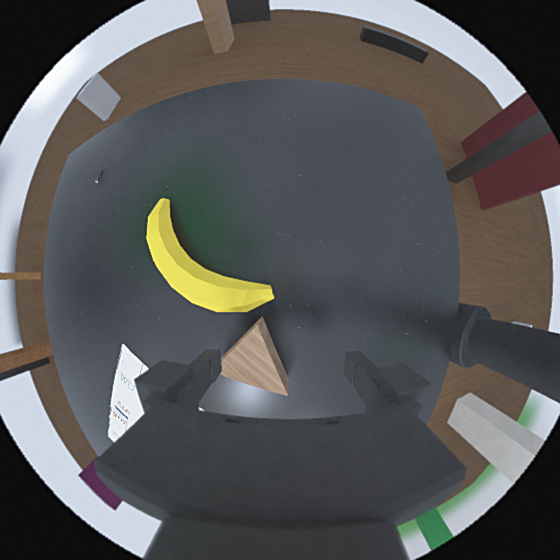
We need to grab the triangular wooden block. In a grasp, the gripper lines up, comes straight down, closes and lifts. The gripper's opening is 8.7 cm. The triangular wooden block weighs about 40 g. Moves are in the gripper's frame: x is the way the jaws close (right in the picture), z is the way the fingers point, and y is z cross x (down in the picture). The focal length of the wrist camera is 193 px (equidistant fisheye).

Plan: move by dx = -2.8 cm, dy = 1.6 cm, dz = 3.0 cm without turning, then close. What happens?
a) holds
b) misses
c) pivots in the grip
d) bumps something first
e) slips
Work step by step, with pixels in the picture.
Open fingertips: (204, 359) and (301, 365)
Their height above the table: 2.6 cm
Way in: clear.
The fingers overlap it by 0.8 cm from their tips.
Width at the pads: 5.9 cm
Once gripped, the pads press on it about 10° from head-on.
Weight: about 40 g
Center of mass: (254, 358), 0.6 cm horizontally from the middle of where it's gripped
The pads can hold that.
Answer: a

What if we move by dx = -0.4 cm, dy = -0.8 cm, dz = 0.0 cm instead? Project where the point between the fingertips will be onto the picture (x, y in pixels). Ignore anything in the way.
(277, 353)

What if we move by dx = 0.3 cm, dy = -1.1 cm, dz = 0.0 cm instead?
(287, 349)
